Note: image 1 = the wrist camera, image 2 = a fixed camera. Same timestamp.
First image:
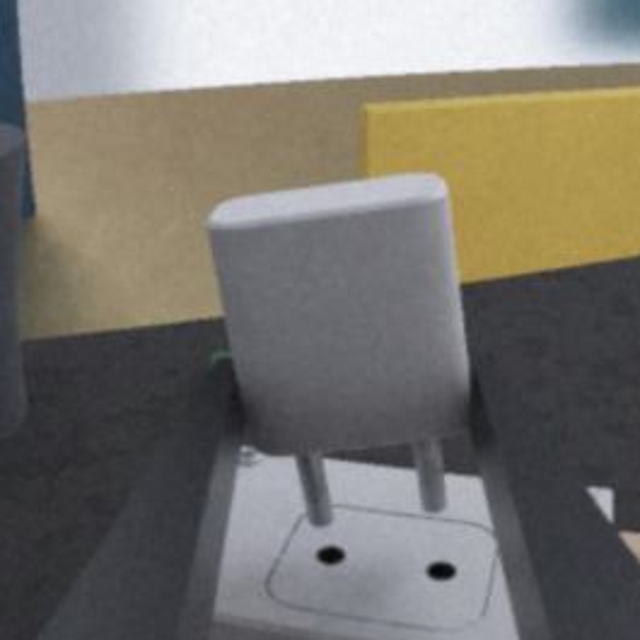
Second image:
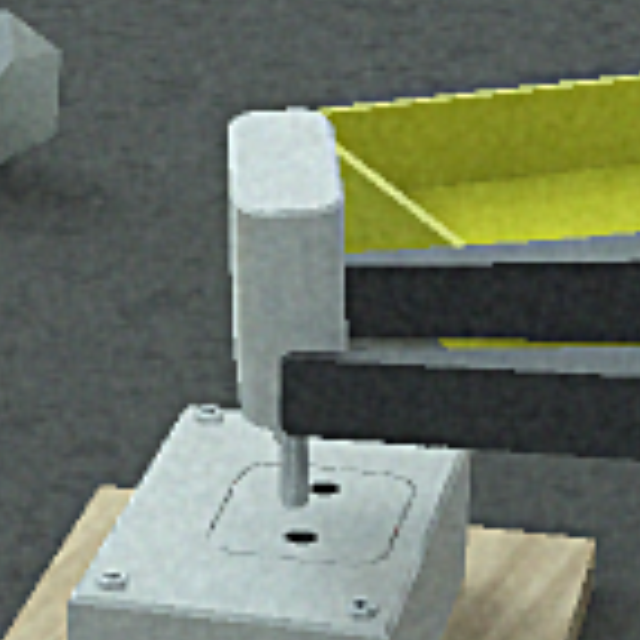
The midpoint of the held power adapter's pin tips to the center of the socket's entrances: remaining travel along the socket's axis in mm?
8 mm
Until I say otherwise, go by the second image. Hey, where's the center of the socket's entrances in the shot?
(312, 512)
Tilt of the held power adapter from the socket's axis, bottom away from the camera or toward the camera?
Away
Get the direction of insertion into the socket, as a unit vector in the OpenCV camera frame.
[-0.02, 0.91, 0.40]
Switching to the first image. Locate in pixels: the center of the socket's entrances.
(385, 563)
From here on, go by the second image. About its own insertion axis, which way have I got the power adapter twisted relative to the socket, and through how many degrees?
Counterclockwise, through 16 degrees.
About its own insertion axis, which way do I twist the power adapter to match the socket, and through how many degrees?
Clockwise, through 16 degrees.
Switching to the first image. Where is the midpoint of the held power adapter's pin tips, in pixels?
(378, 515)
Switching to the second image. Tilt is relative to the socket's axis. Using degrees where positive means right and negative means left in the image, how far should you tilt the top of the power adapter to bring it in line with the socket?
2°
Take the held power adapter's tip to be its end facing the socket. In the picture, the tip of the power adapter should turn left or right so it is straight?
left
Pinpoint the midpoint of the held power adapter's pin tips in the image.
(291, 471)
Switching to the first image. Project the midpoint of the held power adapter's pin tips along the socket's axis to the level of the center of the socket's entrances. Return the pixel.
(378, 550)
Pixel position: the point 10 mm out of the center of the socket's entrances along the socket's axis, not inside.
(384, 517)
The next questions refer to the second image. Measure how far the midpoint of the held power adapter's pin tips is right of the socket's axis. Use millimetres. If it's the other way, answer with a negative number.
-4
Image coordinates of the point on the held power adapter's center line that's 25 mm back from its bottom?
(288, 333)
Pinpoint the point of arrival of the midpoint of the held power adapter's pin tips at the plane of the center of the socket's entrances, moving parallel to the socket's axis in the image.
(289, 515)
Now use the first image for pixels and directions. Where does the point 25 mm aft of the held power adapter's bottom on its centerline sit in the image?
(355, 384)
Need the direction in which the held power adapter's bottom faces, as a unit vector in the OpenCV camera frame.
[0.13, 0.96, 0.25]
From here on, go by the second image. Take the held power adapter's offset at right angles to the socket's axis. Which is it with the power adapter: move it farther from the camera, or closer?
Move it farther from the camera, 1 mm.
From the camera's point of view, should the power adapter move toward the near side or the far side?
Toward the far side.
